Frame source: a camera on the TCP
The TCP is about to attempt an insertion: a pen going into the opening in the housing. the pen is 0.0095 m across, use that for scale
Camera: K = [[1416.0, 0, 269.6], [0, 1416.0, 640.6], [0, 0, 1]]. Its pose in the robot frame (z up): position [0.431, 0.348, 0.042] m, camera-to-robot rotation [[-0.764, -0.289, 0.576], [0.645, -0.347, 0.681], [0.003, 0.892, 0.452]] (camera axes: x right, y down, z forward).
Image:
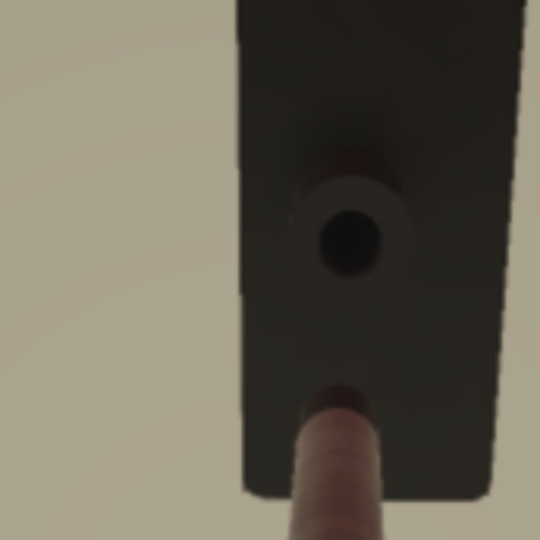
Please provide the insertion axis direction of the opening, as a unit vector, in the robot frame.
[0.61, 0.79, 0.00]
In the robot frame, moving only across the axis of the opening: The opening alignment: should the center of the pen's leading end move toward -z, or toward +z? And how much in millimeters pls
-z, 6.7 mm
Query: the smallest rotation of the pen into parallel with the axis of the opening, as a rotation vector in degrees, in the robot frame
[0, 0, 0]
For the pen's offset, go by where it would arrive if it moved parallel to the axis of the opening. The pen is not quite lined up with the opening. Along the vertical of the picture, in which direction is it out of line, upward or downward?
Downward
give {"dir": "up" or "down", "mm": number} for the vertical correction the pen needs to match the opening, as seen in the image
{"dir": "up", "mm": 6.7}
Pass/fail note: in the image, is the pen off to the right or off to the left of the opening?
Off to the left
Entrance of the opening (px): (350, 242)
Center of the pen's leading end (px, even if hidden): (338, 420)
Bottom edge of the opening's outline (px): (349, 274)
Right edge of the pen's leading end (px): (368, 420)
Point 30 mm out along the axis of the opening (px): (351, 283)
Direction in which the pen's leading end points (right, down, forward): [0.05, -0.45, 0.89]
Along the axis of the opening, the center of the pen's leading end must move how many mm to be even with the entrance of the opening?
Hard to tell when looking along the axis: roughly 64 to 90 mm. A look from the side would help.
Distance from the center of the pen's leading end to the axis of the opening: 6.9 mm
